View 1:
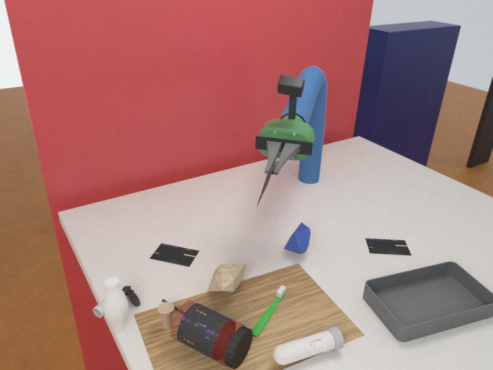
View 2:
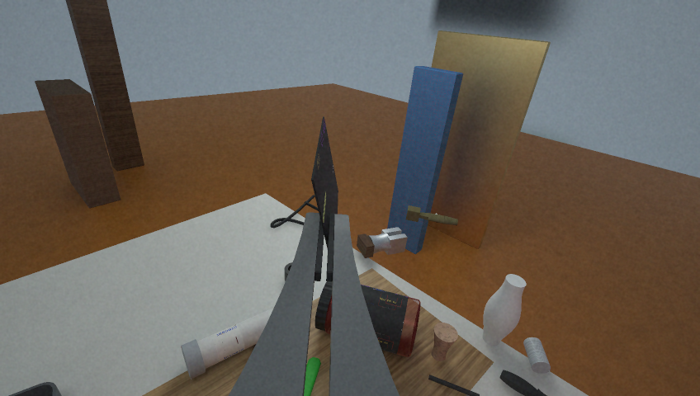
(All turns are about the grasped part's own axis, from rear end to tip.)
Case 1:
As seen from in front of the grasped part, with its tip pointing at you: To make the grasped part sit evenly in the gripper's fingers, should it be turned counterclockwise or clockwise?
Counterclockwise

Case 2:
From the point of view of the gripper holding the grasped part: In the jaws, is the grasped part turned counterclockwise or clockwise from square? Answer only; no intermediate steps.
Counterclockwise
